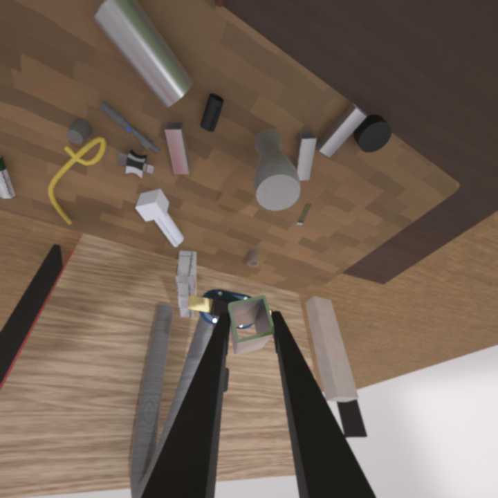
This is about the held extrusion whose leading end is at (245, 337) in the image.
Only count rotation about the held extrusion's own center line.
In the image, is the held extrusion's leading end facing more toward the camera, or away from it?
away
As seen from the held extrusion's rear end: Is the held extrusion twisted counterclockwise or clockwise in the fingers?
counterclockwise
